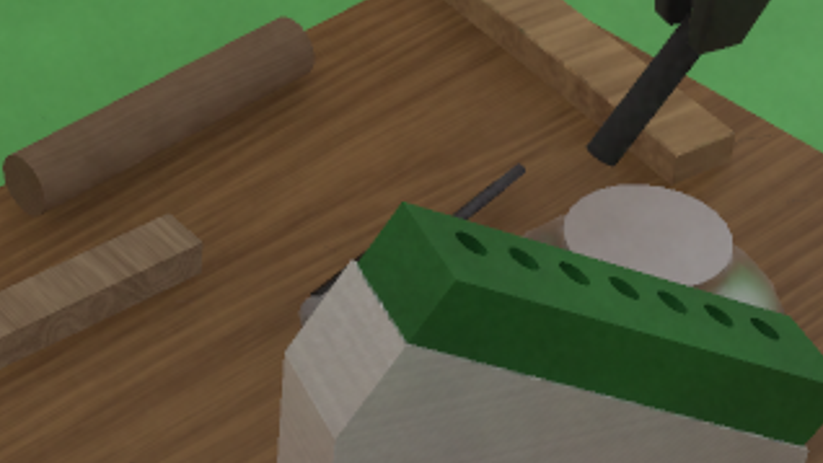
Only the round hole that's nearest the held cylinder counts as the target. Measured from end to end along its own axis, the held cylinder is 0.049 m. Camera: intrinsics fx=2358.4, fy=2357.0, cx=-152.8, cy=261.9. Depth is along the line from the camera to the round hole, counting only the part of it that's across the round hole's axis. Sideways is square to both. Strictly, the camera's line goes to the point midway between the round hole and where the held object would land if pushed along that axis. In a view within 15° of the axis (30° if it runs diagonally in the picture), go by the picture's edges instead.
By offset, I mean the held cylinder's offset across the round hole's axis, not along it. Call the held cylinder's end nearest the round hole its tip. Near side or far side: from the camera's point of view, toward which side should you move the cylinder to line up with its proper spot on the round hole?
Near side
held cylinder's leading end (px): (601, 155)
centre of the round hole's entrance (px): (523, 258)
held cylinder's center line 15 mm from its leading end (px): (642, 101)
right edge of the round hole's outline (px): (538, 269)
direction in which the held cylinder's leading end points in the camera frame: [-0.44, 0.75, 0.49]
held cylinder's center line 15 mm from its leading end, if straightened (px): (642, 101)
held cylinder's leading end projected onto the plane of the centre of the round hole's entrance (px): (524, 254)
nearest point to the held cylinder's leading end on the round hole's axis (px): (600, 159)
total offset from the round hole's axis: 2 mm
